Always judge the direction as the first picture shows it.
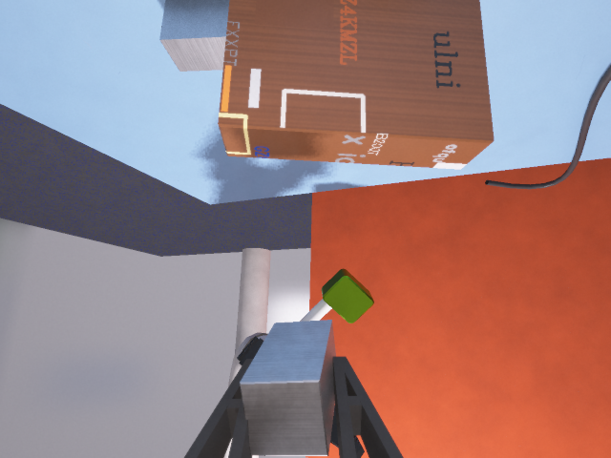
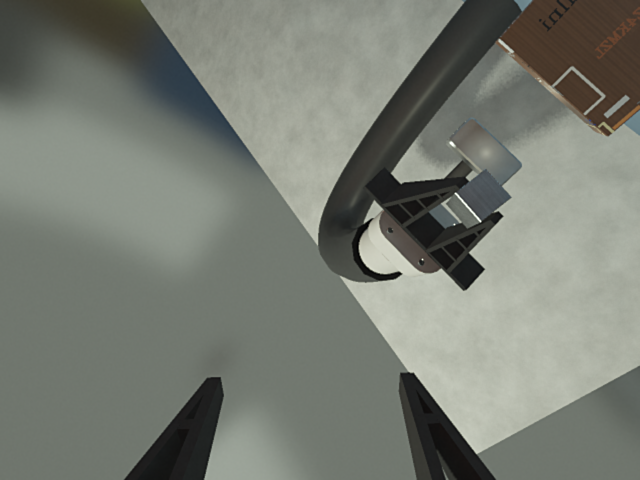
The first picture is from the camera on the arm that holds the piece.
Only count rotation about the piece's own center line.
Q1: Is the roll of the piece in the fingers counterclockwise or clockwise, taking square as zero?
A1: Counterclockwise
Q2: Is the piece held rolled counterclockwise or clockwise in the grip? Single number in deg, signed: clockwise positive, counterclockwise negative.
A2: -5
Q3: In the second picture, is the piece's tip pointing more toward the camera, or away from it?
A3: Toward
